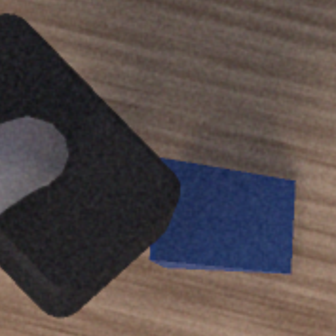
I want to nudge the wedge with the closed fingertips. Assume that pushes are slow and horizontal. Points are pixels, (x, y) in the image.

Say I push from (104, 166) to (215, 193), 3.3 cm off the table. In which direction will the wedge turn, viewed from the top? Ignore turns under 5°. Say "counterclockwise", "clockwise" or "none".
clockwise
